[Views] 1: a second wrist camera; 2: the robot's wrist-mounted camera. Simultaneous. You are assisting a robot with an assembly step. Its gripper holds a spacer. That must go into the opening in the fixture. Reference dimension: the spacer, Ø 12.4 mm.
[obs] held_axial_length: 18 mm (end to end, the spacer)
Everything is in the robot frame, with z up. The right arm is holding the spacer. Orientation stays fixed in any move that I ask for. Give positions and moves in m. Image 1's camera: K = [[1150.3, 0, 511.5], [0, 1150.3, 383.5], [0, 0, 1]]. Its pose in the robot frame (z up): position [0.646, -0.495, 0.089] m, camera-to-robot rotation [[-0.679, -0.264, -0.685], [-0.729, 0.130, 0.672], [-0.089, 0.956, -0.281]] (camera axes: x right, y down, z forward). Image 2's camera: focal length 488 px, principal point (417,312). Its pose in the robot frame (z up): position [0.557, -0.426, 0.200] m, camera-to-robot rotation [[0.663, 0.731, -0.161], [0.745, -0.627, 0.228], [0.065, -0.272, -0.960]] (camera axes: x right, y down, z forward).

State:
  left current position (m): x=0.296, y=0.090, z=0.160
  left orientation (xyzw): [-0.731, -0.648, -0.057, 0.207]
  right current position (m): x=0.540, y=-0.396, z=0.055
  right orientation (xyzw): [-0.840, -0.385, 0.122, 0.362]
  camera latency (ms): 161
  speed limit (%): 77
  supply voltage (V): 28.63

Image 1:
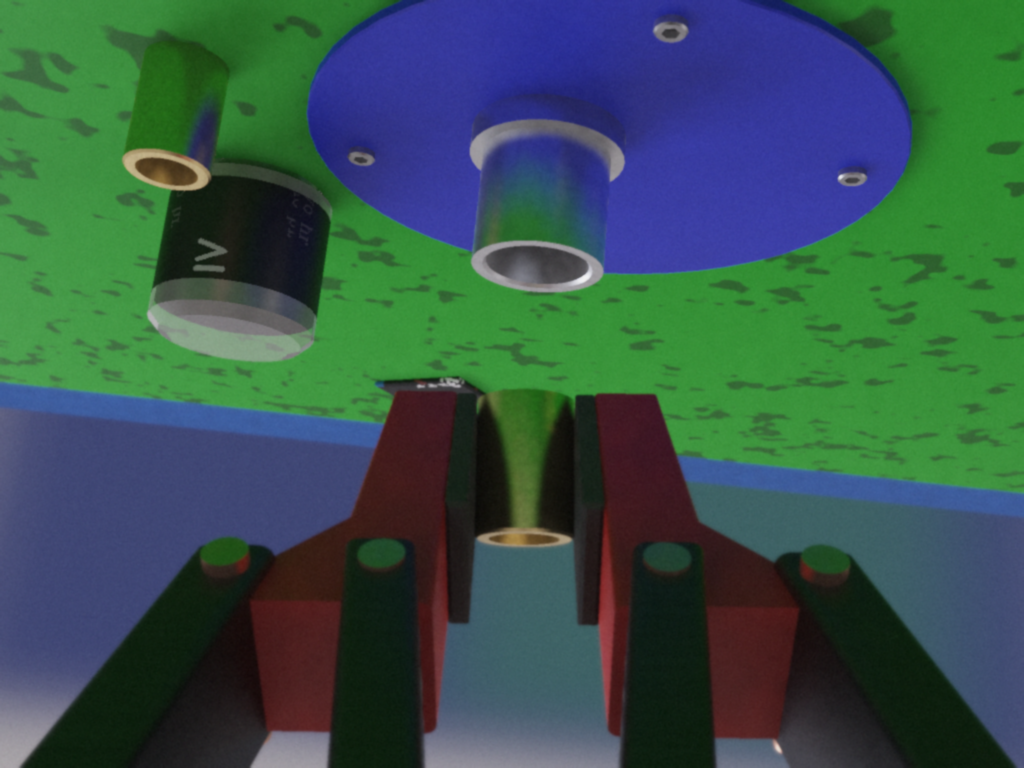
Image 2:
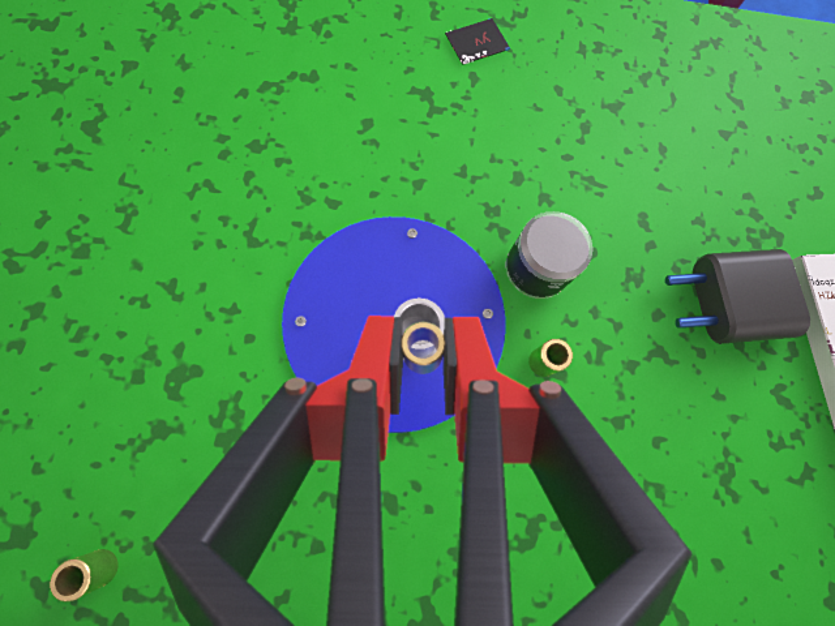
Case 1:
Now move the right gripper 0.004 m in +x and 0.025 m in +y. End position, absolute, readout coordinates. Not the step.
x=0.544, y=-0.371, z=0.055
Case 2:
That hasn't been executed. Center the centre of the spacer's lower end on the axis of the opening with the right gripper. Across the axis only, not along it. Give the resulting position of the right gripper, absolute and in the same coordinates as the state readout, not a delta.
x=0.528, y=-0.384, z=0.055
